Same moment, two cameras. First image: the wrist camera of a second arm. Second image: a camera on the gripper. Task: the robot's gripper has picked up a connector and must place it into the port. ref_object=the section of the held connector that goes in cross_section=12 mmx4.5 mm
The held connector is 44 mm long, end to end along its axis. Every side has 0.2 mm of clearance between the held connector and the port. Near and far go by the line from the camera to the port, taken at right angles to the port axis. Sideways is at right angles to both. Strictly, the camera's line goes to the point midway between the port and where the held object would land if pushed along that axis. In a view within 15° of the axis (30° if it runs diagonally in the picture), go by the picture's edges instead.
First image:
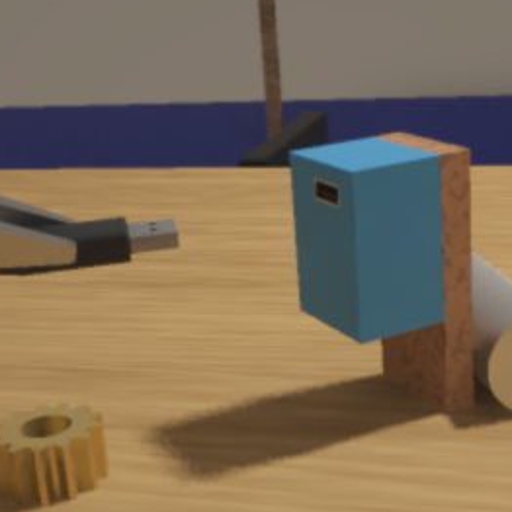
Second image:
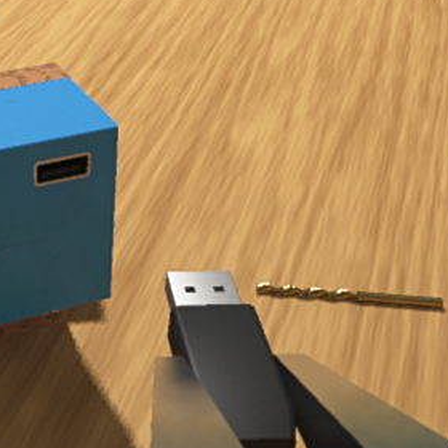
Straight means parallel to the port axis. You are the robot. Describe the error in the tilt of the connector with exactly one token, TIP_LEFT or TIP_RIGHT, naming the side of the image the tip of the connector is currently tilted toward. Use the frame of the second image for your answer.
TIP_RIGHT

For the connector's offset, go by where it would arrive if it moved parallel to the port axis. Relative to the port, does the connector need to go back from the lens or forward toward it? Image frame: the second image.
Forward toward the lens, 4.9 mm.

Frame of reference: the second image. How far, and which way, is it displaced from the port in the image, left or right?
6.0 mm right

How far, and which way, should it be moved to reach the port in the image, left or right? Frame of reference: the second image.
6.0 mm left

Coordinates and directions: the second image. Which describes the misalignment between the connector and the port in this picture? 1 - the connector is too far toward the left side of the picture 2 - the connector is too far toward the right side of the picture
2
